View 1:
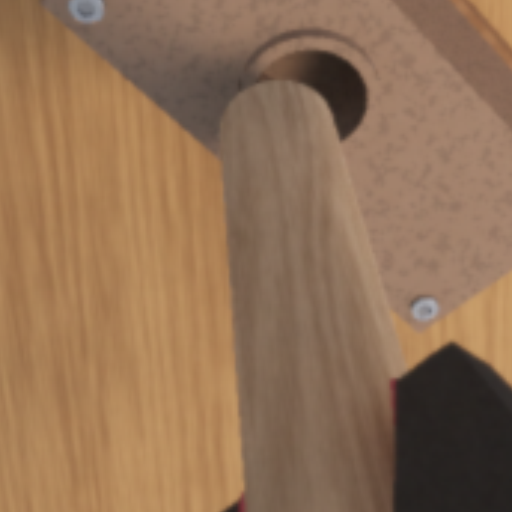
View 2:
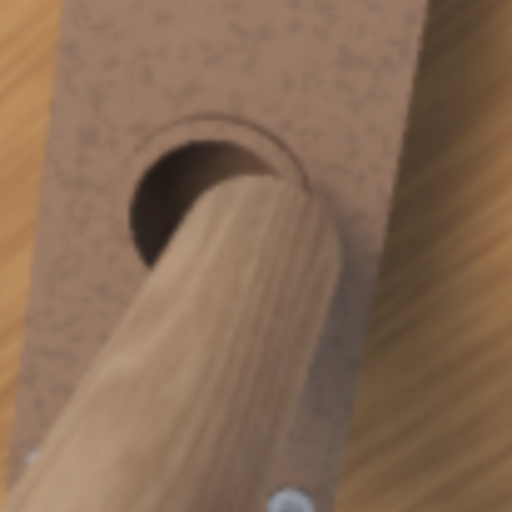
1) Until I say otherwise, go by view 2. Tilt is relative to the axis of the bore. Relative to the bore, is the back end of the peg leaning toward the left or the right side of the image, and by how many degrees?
Toward the left side, 5 degrees
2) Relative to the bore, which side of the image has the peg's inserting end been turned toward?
Right
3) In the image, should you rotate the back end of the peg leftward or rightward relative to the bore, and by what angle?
Rightward, 5°
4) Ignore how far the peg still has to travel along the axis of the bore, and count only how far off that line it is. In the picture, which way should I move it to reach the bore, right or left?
left
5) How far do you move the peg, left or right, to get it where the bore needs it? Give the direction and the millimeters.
6.5 mm left
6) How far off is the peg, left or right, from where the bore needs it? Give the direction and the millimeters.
6.5 mm right
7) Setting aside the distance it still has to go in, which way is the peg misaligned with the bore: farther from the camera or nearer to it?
Farther
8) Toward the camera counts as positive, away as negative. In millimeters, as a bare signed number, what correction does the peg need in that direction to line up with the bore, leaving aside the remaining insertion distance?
1.3
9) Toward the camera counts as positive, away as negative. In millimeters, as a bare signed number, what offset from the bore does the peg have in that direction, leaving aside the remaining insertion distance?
-1.3
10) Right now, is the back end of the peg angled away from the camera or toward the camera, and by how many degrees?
Away from the camera, 2 degrees
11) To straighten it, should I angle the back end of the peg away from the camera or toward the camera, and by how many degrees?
Toward the camera, 2 degrees
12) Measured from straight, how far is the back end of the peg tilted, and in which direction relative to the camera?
2°, away from the camera
